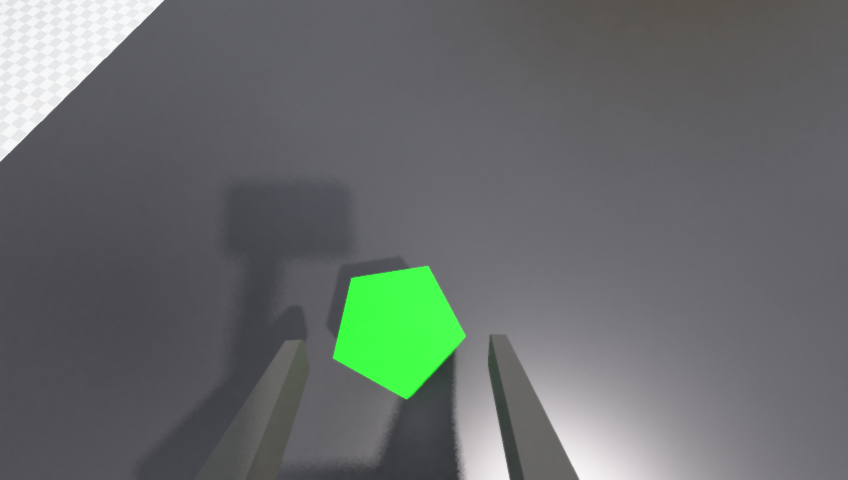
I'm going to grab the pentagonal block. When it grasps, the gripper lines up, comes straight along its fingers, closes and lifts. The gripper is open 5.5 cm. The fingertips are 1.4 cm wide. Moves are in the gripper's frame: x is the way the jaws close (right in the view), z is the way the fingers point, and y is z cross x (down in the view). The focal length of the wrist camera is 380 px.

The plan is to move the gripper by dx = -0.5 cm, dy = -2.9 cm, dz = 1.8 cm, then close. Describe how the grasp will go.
The fingers miss it, and close on air.

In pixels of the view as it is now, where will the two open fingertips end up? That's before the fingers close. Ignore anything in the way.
(287, 240) and (468, 234)

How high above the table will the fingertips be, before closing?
5.4 cm

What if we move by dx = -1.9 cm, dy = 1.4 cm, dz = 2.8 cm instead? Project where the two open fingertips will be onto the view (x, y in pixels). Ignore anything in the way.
(283, 326) and (426, 322)

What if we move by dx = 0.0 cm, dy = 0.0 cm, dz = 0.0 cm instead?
(305, 353) and (487, 348)

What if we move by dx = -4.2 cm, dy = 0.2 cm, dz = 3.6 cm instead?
(223, 290) and (365, 286)
